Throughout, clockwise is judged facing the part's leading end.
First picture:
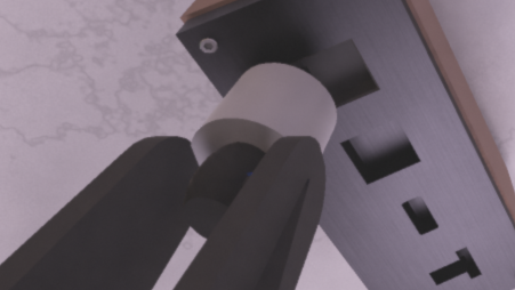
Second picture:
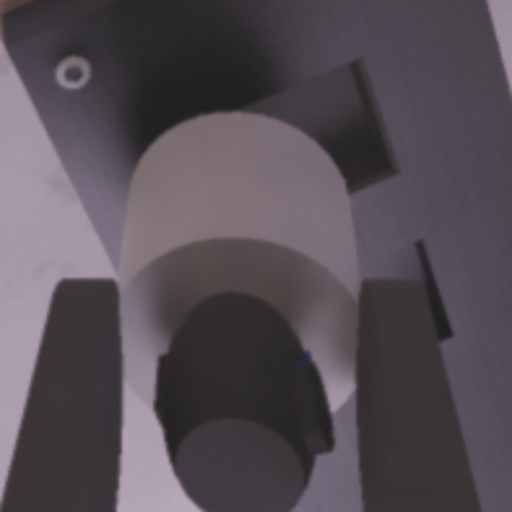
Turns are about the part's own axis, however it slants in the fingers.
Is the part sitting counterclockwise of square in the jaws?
No
